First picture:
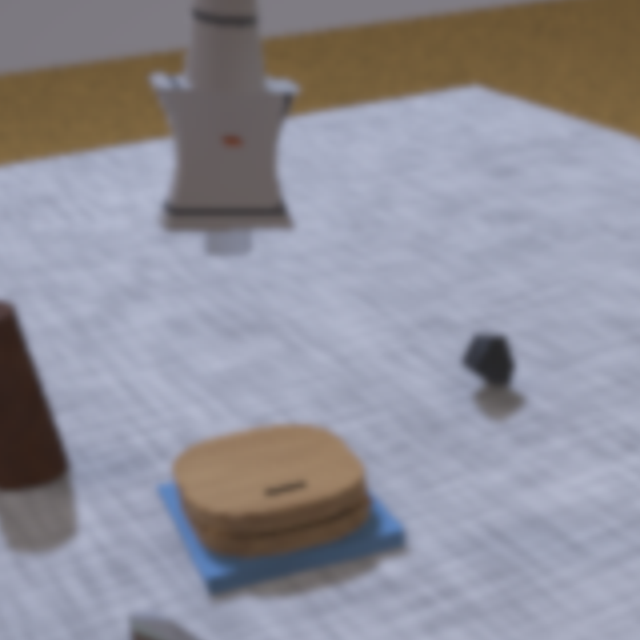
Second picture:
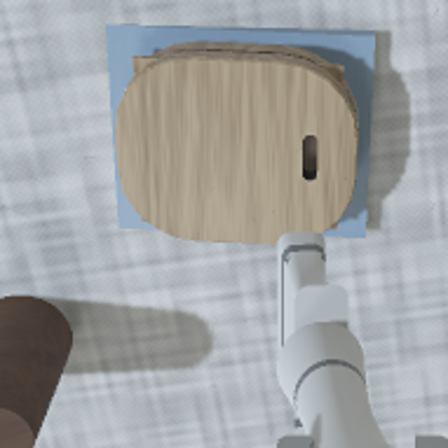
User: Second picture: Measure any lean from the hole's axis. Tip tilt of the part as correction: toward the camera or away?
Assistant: As correction, the tip should be tilted 8.6° toward the camera.
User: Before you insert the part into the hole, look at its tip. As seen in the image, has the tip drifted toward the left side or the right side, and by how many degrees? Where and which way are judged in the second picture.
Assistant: The left side, 8.6 degrees
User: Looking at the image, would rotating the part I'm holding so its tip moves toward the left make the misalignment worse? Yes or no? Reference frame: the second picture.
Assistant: Yes
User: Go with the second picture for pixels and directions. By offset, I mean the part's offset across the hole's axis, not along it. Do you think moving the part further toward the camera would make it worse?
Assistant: No
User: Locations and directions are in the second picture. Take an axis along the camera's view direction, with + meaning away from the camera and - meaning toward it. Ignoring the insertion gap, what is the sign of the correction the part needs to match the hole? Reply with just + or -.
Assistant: -
